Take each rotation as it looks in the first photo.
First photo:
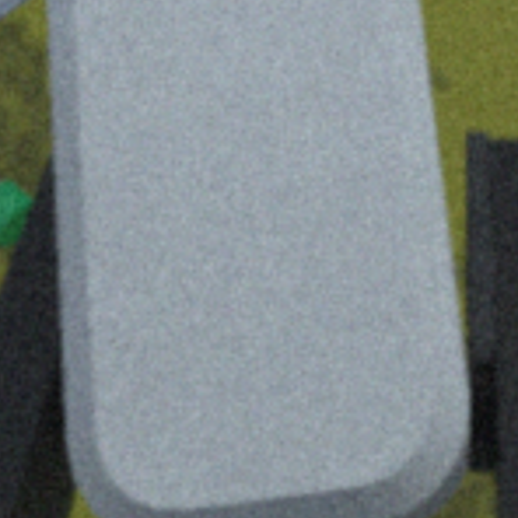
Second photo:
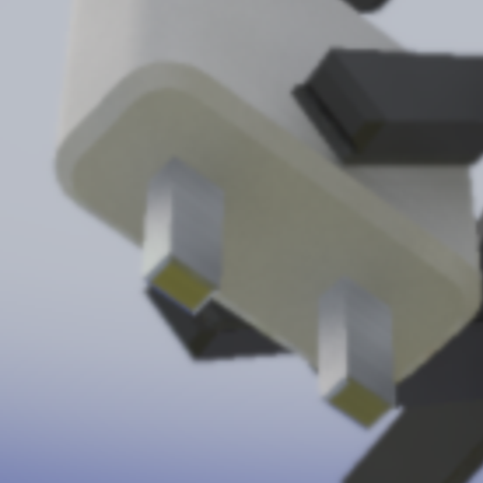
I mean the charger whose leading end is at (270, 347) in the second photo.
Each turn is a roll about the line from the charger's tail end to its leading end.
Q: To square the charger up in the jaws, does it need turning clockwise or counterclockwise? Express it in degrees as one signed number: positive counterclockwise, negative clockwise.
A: -7
